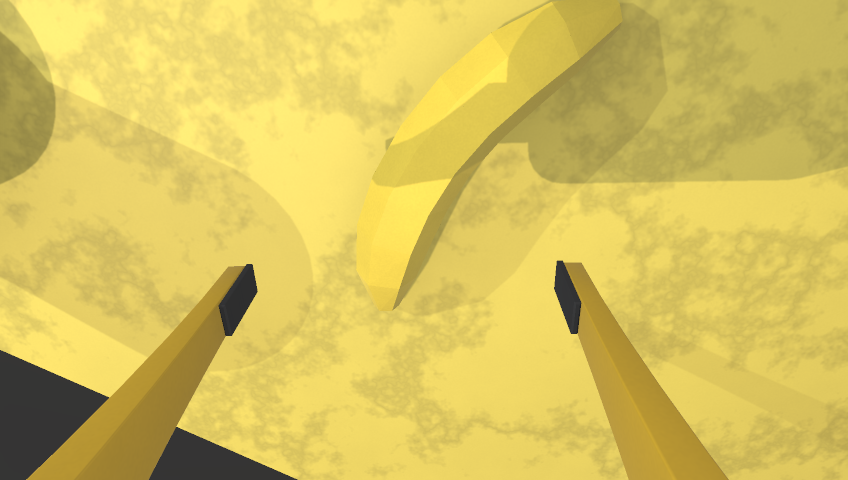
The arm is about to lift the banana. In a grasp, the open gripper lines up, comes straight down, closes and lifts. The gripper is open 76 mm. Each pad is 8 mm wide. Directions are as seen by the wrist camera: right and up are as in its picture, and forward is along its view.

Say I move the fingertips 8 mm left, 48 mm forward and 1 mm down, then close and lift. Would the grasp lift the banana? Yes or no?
No

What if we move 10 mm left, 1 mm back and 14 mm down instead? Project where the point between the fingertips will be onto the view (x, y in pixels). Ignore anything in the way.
(362, 330)

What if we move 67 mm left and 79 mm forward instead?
(243, 262)

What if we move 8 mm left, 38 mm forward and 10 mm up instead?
(382, 236)

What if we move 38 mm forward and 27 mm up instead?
(408, 183)
